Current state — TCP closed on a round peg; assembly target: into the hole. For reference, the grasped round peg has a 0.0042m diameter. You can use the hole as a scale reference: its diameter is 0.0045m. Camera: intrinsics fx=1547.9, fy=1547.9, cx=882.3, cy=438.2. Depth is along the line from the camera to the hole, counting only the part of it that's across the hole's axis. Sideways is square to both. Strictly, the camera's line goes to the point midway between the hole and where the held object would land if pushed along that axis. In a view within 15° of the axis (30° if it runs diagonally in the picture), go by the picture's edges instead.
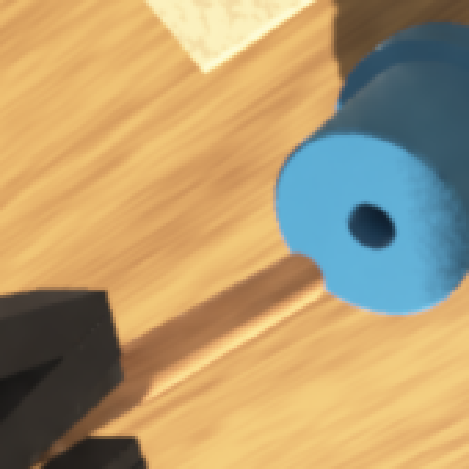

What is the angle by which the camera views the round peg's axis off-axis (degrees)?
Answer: 41°

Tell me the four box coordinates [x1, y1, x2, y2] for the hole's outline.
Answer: [346, 203, 395, 249]

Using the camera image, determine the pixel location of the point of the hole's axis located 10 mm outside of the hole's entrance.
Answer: (323, 277)

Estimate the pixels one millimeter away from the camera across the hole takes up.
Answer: 9.2

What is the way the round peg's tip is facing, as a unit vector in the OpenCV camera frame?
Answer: [0.26, -0.43, 0.87]

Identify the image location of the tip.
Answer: (302, 276)

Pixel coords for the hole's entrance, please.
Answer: (371, 226)

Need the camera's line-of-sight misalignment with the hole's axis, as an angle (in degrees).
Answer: 36°

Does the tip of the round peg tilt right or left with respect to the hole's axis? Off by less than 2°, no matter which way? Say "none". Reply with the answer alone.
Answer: Right

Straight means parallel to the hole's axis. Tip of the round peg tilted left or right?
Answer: Right

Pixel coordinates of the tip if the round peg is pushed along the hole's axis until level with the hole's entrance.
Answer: (351, 224)
